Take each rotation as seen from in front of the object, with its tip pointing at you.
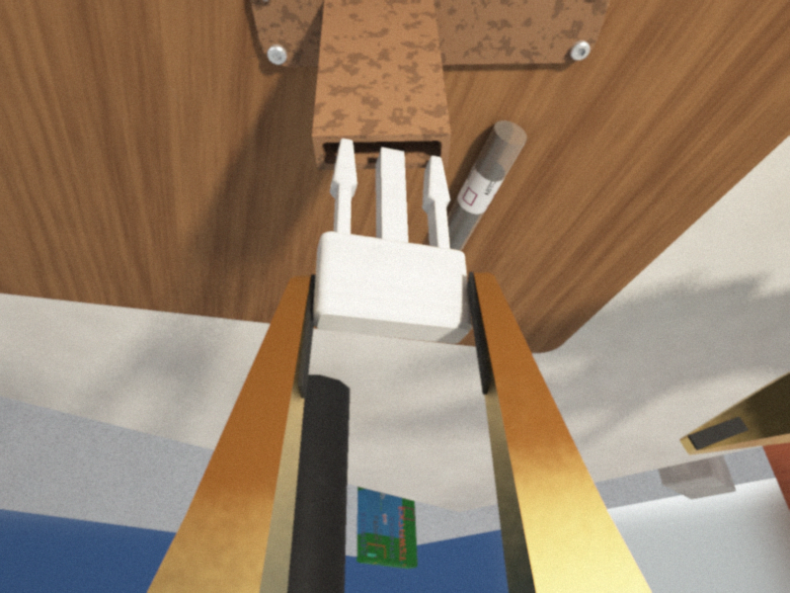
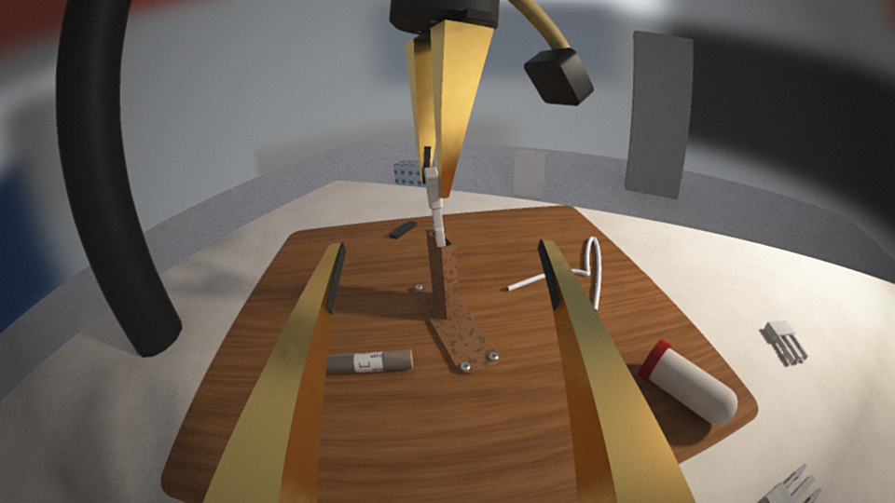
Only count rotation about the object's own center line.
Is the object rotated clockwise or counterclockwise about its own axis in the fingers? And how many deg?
counterclockwise, 15.6 degrees
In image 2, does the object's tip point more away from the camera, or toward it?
away
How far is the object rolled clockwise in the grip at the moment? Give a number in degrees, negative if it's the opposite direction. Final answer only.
-15.6
